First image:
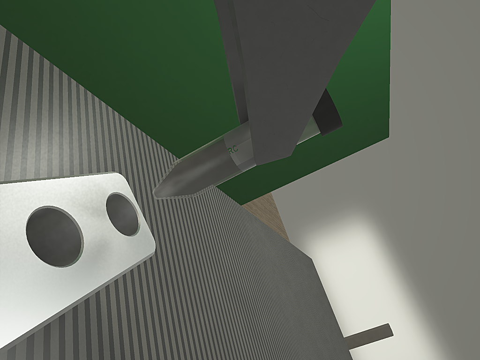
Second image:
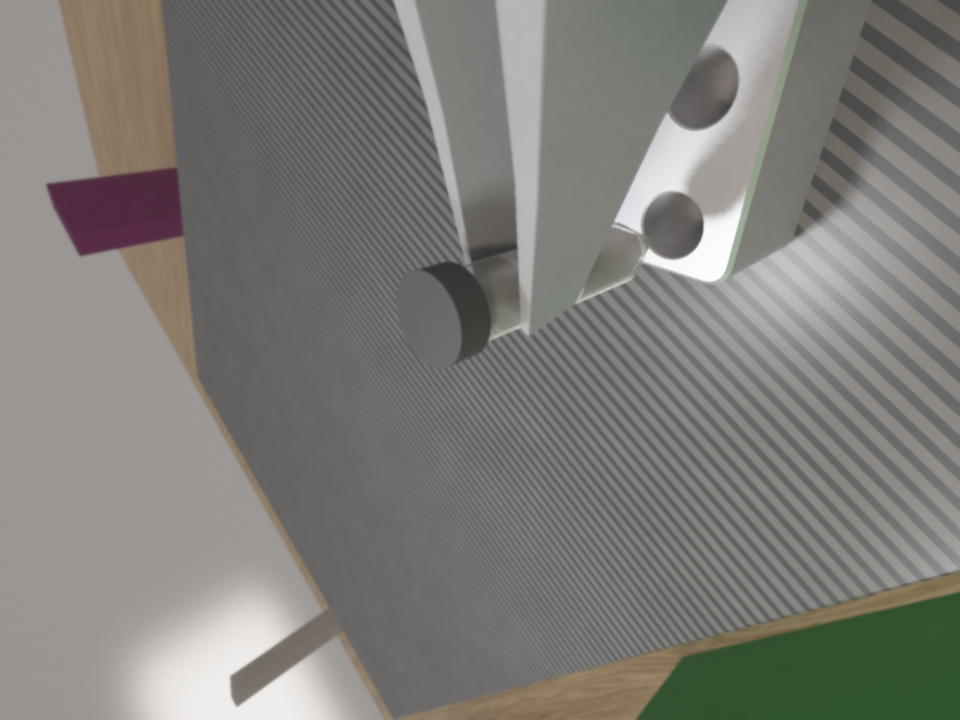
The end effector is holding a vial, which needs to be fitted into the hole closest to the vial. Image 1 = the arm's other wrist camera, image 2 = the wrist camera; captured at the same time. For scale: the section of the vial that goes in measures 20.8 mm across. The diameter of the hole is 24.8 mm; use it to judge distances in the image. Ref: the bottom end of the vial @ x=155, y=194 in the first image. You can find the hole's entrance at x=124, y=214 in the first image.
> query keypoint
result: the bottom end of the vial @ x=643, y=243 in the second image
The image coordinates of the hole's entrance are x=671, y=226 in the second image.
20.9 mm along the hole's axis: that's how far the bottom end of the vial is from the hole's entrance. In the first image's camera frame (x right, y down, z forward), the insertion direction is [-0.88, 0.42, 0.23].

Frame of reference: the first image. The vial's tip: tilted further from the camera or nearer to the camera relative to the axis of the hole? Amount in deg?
2° further
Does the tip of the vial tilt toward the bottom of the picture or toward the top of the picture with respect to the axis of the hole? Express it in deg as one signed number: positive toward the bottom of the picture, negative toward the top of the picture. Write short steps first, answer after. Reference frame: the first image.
Tip at x=155, y=194
50 mm back along its center line: x=236, y=151
If it were straight, that would be at x=237, y=153
The difference has a component of 1.9 px toward the top of the picture
At about 2.03 px/mm, that's 1.9 / 2.03 = 0.9 mm
Its rear end leans asin(0.9 / 50) = 1° that way, so its tip points toward the bottom of the picture
Answer: 1
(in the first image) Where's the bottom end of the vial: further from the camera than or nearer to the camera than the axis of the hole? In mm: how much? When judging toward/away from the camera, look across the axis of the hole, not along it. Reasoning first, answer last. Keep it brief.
The first image: tip at x=155, y=194, hole at x=124, y=214
The second image: tip at x=643, y=243, hole at x=671, y=226
Let g be the gap along the axis, d the offset away from the first image's camera, and s the offset downward in the first image
s ≈ -1.5 mm
In the first image it looks 18.3 mm out along the axis: 0.83 g + 0.55 d = 18.3
In the second image it looks 2.2 mm across the axis (down is positive): 0.89 d - 0.46 s = 2.2
Solving: g = 20.9 mm, d = 1.7 mm
Answer: 1.7 mm further
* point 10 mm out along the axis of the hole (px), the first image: x=139, y=206
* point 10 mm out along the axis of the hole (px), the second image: x=656, y=231
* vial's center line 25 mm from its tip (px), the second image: x=603, y=257
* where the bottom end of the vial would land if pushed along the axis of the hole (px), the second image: x=674, y=231
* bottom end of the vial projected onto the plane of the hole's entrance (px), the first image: x=124, y=210
